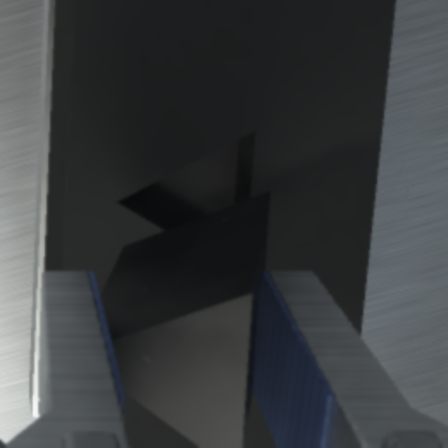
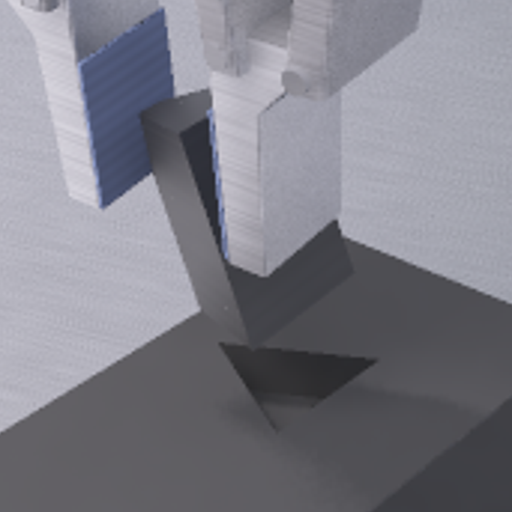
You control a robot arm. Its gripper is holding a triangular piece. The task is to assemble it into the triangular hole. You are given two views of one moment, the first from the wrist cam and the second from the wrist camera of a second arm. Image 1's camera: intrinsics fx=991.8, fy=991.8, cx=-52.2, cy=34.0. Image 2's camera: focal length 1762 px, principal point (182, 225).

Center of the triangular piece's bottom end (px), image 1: (216, 260)
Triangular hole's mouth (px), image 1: (205, 203)
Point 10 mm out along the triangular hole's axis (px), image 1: (218, 222)
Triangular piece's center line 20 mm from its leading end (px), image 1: (203, 310)
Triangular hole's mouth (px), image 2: (291, 377)
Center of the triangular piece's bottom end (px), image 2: (268, 310)
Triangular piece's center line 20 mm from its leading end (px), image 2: (235, 210)
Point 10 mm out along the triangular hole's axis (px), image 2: (292, 332)
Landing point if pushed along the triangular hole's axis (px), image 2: (267, 385)
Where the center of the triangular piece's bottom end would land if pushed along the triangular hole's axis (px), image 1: (195, 227)
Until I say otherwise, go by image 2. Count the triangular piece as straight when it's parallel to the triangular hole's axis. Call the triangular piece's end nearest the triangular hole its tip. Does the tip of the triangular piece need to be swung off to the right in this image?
No.
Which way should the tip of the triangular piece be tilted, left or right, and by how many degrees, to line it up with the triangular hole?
Left, 19 degrees
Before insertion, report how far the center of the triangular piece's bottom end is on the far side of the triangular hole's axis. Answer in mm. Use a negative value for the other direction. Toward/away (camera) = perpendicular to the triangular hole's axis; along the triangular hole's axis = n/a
-2.9
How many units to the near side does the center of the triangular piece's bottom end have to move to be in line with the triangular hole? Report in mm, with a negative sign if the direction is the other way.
-2.9
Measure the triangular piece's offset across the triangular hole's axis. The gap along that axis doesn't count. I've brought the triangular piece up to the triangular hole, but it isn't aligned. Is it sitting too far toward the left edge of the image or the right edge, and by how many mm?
The left edge, 4.5 mm
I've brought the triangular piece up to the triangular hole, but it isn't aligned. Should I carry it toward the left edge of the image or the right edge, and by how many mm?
The right edge, 4.5 mm
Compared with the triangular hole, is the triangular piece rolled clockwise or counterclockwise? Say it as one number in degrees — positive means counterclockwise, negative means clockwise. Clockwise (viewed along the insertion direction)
1
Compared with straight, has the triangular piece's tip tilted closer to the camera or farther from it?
Closer to the camera.
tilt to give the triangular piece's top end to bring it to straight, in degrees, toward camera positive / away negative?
+10°
